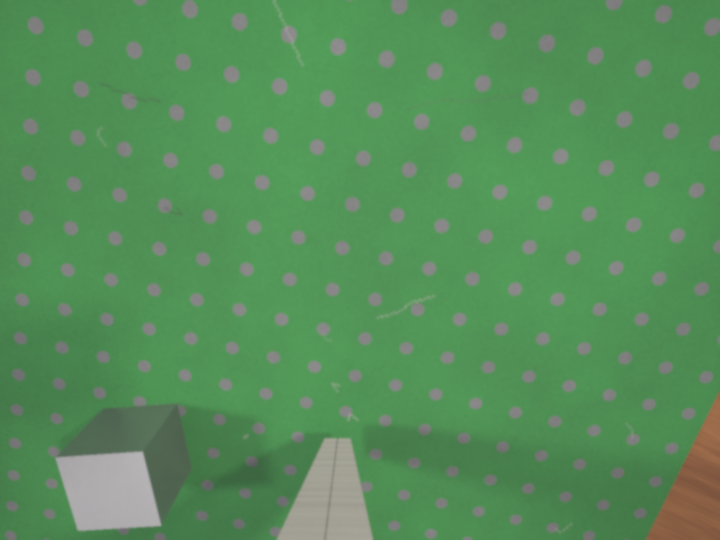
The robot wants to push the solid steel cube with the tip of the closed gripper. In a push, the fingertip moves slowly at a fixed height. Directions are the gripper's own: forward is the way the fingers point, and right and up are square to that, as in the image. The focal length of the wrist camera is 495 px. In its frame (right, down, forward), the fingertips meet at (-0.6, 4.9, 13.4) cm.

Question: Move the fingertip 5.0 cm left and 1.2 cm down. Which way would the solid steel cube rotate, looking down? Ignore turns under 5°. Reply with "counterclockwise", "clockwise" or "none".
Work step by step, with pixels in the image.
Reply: The push goes from (338, 451) to (162, 485).
In the image, it goes mostly left.
The center of mass is at (130, 463). Projected to the push's height, it's at (134, 457).
The push's line passes below the center of mass.
Pushing left, below the center of mass, turns it clockwise.
Answer: clockwise
